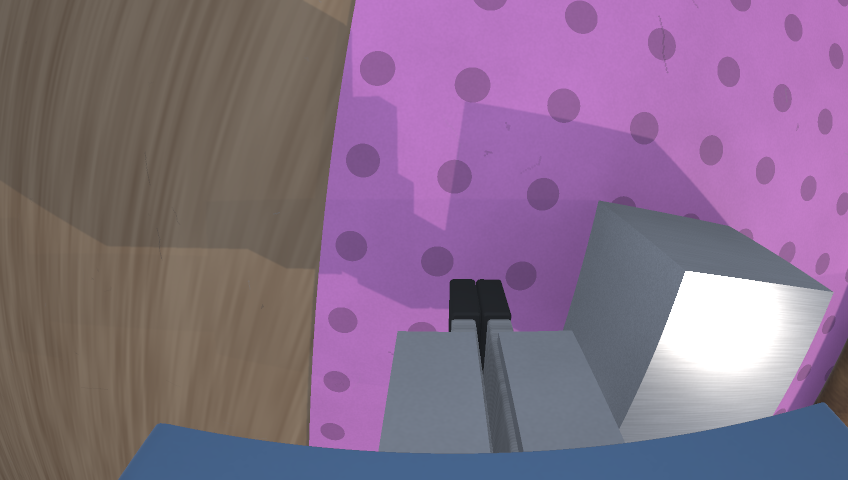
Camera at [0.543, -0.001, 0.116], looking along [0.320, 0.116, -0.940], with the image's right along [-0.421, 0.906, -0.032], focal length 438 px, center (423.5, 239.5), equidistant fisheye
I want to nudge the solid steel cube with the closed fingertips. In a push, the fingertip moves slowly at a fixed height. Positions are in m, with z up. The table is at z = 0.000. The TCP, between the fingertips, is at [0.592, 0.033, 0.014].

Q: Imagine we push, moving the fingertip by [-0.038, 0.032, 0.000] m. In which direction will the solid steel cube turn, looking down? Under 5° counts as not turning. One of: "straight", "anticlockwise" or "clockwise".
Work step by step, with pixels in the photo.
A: The push goes from [473, 317] to [643, 245].
In the photo, it goes mostly right.
The center of mass is at [683, 327]. Projected to the push's height, it's at [666, 309].
The push's line passes above the center of mass.
Pushing right, above the center of mass, turns it clockwise.
Answer: clockwise
